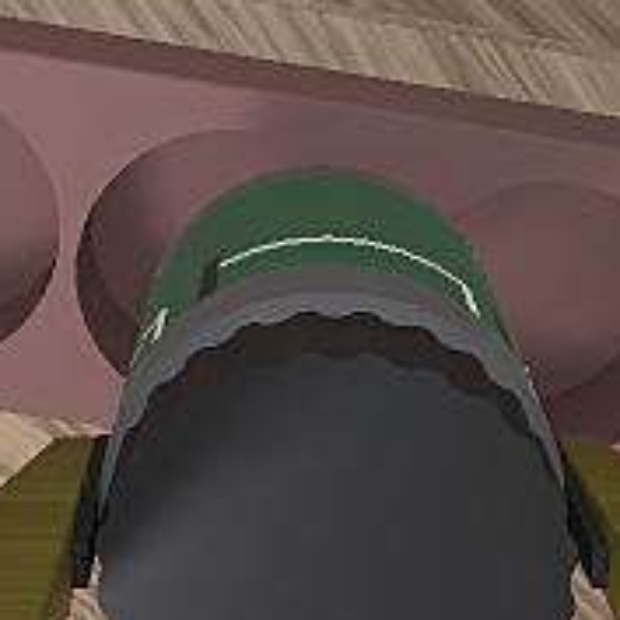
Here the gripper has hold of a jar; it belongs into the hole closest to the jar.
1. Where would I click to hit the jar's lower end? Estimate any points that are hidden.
x=319, y=327
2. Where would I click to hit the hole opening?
x=227, y=277
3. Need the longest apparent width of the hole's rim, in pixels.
305 px
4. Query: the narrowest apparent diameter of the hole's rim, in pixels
285 px
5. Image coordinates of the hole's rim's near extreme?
x=219, y=129
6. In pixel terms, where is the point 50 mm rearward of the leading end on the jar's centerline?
x=329, y=480
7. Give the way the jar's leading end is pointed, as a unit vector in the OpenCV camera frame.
[0.03, -0.23, 0.97]
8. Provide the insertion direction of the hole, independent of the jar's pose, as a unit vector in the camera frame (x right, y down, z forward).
[0.00, -0.23, 0.97]
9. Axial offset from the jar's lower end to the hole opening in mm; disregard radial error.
31.9 mm
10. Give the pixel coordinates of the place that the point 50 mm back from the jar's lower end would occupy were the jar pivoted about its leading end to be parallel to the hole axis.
x=342, y=481
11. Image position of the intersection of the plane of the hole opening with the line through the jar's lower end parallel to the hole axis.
x=310, y=261
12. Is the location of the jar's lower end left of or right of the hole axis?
Right
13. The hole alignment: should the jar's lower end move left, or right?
Left
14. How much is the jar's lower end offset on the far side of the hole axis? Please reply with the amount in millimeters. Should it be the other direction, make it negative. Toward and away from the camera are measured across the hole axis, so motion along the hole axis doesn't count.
-2.4
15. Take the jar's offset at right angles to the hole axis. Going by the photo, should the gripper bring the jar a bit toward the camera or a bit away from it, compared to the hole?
A bit away from the camera, 2.4 mm.
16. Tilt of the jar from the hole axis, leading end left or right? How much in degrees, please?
Right, 2.0 deg
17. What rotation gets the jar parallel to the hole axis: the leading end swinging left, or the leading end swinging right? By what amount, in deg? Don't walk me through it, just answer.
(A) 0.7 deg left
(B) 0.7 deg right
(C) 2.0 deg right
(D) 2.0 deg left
D
